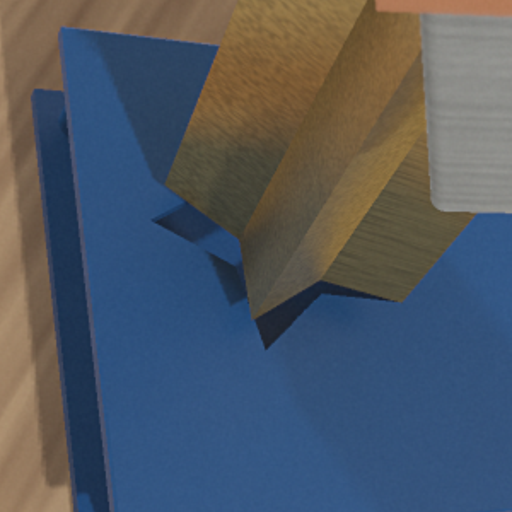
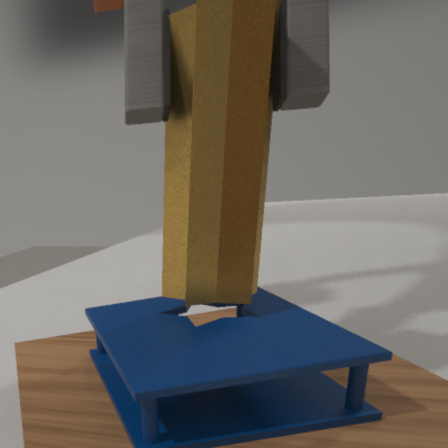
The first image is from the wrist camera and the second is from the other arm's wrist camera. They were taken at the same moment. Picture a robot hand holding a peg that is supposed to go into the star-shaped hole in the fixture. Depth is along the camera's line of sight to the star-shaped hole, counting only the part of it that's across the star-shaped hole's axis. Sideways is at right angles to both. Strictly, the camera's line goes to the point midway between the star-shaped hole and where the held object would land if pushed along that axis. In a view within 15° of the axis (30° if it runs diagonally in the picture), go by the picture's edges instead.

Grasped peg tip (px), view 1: x=301, y=213
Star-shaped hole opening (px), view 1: x=289, y=225
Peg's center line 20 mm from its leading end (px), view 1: x=341, y=147
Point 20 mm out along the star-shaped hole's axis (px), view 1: x=340, y=172
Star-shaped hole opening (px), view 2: x=210, y=309
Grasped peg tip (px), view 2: x=210, y=297
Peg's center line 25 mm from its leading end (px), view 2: x=214, y=231
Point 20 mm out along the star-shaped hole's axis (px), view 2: x=211, y=258
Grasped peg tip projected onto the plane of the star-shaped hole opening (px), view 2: x=210, y=309
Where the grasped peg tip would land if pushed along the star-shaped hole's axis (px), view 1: x=290, y=226
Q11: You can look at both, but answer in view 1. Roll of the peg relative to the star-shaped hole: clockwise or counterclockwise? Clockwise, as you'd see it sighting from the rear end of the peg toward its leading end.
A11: Clockwise
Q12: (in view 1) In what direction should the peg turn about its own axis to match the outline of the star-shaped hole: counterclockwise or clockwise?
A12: Counterclockwise
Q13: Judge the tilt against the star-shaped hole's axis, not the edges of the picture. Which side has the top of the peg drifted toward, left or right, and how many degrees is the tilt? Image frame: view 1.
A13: Left, 6°
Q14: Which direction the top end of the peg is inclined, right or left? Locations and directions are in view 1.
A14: It is inclined to the left.
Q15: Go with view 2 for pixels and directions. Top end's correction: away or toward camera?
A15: toward
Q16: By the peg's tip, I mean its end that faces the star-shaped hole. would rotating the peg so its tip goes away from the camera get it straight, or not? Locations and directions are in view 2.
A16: yes
